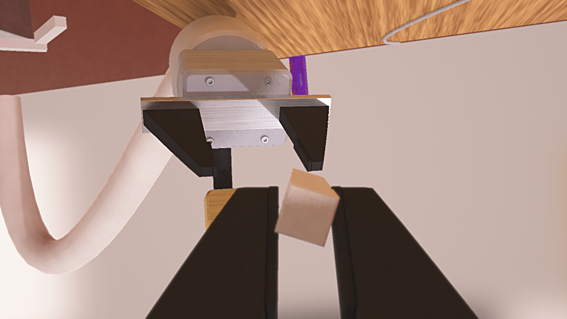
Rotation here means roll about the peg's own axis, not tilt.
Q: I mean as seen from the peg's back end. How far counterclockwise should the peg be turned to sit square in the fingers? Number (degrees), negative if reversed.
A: 17.0

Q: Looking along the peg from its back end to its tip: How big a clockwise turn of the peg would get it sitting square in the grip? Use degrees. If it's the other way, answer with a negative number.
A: -17.0

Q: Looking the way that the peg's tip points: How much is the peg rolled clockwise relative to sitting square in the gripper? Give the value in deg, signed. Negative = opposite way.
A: 17.0

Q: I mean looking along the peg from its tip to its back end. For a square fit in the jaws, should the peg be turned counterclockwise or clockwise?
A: Clockwise
